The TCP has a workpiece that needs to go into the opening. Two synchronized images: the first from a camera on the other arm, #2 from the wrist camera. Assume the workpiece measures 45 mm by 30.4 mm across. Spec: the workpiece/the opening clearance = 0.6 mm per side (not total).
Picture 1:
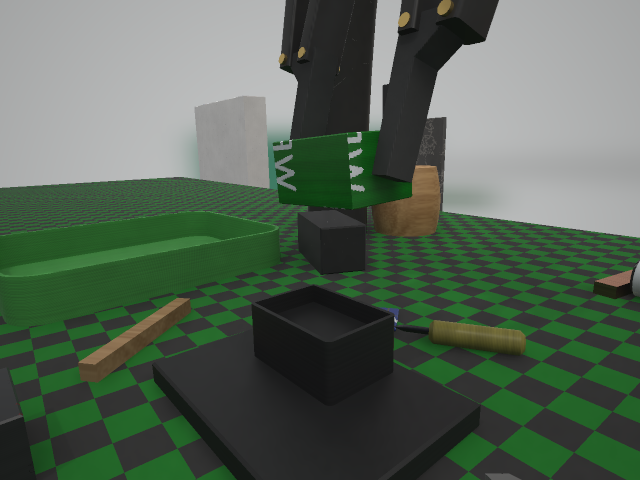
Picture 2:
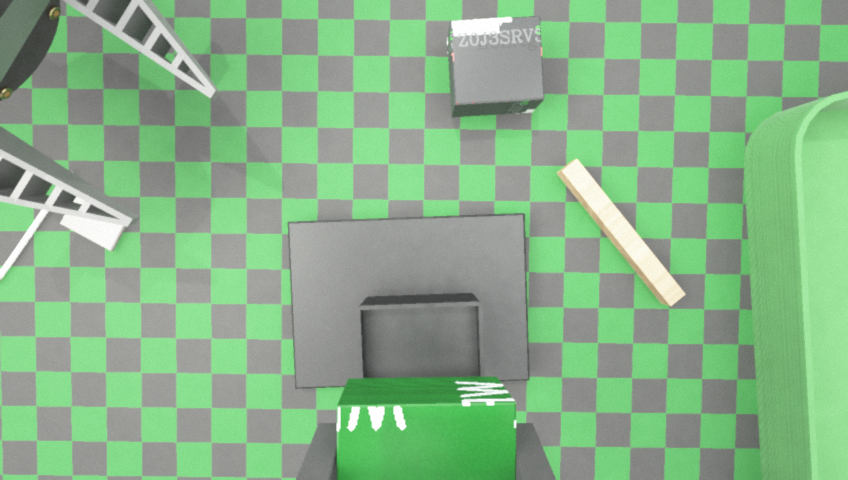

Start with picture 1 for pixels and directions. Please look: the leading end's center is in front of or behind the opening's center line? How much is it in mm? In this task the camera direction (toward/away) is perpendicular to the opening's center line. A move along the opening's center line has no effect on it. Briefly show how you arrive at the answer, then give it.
Picture 1: leading end at (342, 200), opening at (319, 308)
Picture 2: leading end at (422, 427), opening at (420, 347)
Let g be the gap along the axis, d the offset away from picture 1's camera, and s the offset to the right in picture 1
s ≈ 9.6 mm
In picture 1 it looks 41.8 mm out along the axis: 0.93 g + 0.38 d - 0.01 s = 41.8
In picture 2 it looks 1.3 mm across the axis (right is positive): 0.79 d - 0.62 s = 1.3
Solving: g = 41.3 mm, d = 9.2 mm
Final answer: Behind, 9.2 mm
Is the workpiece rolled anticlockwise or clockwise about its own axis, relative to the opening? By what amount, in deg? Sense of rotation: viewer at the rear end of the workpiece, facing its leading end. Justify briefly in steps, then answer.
Across its leading end, its midline runs from (312, 206) to (368, 195)
Matched to the opening, that would run from (313, 206) to (368, 195)
So it's rolled about 2° clockwise
Final answer: Clockwise, 2°
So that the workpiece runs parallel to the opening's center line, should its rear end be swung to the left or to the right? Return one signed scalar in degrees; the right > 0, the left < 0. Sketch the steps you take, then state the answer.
Leading end at (342, 200)
20 mm back along its center line: (338, 149)
If it were straight, that would be at (342, 148)
The difference has a component of 3.7 px to the left
At about 2.6 px/mm, that's 3.7 / 2.6 = 1.4 mm
Its rear end leans asin(1.4 / 20) = 4° that way, so its leading end points to the right
Final answer: 4
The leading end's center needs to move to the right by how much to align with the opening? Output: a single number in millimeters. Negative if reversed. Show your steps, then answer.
Leading end at (342, 200), opening at (319, 308)
Gap along the axis ≈ 41.5 mm
Pushed straight in, it lands at (343, 299)
Its miss has a component of 23.5 px to the right
Scale that way ≈ 2.45 px/mm
Offset = 23.5 / 2.45 = 9.6 mm
Final answer: -9.6
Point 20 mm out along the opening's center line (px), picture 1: (318, 259)
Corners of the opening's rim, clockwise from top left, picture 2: (360, 310), (478, 305), (480, 385), (363, 389)
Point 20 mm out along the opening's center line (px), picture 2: (420, 363)
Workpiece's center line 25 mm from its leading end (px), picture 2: (427, 465)
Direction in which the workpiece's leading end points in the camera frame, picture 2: [-0.05, 0.02, 1.00]
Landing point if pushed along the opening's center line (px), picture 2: (423, 381)
